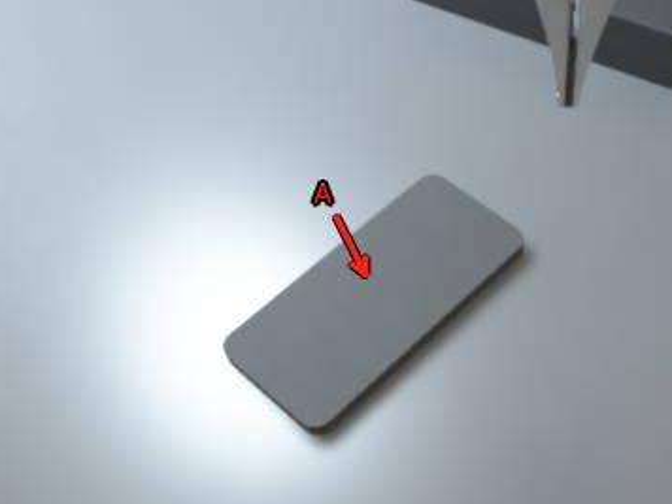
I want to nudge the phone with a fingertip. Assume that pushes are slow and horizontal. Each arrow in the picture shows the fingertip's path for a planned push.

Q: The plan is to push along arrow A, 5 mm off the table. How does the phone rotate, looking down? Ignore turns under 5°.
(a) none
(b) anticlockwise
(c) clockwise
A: a
